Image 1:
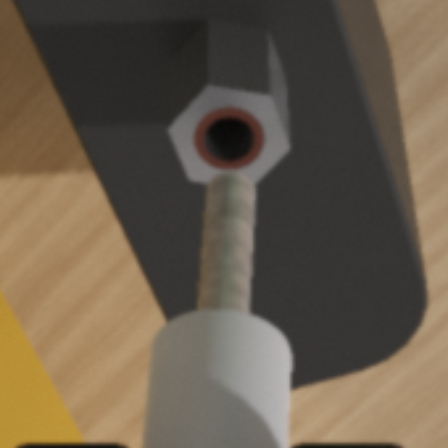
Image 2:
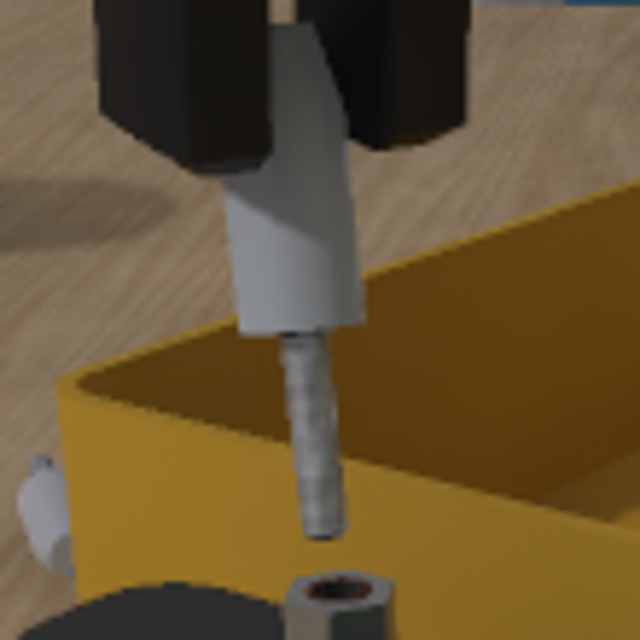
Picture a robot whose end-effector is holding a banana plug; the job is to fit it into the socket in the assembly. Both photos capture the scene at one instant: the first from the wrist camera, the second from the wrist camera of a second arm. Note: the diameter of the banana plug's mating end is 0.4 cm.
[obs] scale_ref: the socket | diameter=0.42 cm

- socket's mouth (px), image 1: (229, 139)
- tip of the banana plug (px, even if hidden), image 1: (231, 184)
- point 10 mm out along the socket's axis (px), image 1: (230, 207)
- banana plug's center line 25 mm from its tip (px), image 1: (215, 430)
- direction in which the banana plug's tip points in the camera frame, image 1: [0.05, -0.85, 0.52]
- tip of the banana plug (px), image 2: (326, 537)
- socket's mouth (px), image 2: (339, 590)
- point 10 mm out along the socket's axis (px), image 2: (333, 480)
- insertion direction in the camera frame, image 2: [0.00, 0.88, 0.48]
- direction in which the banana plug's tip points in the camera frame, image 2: [0.08, 0.95, 0.29]
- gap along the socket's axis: 4 mm
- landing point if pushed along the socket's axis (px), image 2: (328, 585)
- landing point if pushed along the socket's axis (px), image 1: (230, 155)

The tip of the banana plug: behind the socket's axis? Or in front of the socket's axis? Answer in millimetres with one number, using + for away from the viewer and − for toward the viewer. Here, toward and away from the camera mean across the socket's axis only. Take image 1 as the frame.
2

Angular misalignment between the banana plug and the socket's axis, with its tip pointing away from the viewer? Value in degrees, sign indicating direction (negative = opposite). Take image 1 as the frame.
-12

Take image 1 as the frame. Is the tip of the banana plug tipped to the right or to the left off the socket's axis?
right

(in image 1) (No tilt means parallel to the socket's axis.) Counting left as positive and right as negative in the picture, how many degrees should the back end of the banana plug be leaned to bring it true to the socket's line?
-3°

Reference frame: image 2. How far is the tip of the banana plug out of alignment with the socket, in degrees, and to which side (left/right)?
3 degrees, right

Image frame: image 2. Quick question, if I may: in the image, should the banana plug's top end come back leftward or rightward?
It should come back 3° rightward.

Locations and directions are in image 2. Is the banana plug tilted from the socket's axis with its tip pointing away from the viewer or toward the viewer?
toward

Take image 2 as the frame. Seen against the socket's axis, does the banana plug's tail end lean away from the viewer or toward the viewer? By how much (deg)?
away, 12°
